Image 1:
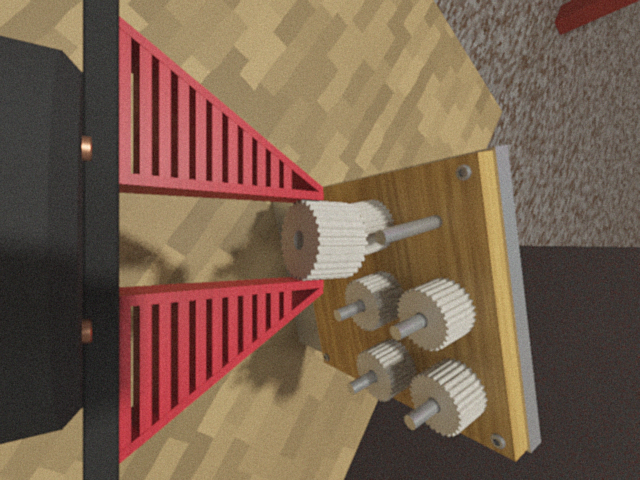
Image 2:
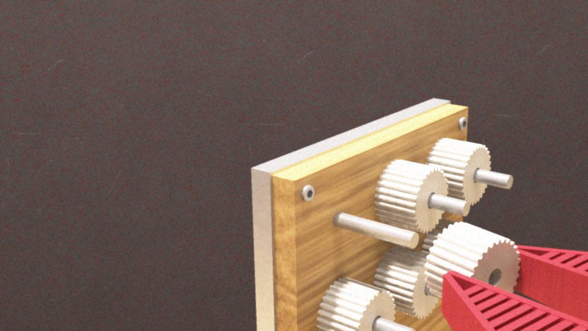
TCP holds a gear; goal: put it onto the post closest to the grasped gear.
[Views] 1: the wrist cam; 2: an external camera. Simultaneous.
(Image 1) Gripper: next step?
Tilt the gear's tail end 12 degrees down in the image, pivoting on its leading end. Shift the gear 2.4 mm down in the image and 1.3 mm toward the camera. Then guide it straight on.
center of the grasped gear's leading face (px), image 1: (343, 240)
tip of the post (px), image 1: (380, 237)
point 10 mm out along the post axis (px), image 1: (357, 244)
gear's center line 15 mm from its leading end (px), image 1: (301, 240)
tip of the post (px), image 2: (414, 240)
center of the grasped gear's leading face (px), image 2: (451, 259)
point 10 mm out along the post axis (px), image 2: (443, 248)
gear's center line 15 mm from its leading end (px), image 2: (492, 277)
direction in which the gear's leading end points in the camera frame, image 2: [-0.63, -0.25, 0.74]
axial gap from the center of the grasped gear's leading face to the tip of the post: 13.8 mm
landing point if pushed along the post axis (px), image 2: (410, 247)
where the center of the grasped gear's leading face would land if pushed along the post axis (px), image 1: (375, 231)

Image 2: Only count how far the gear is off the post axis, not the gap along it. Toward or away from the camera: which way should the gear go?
Away from the camera

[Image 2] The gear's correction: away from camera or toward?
Away from the camera.
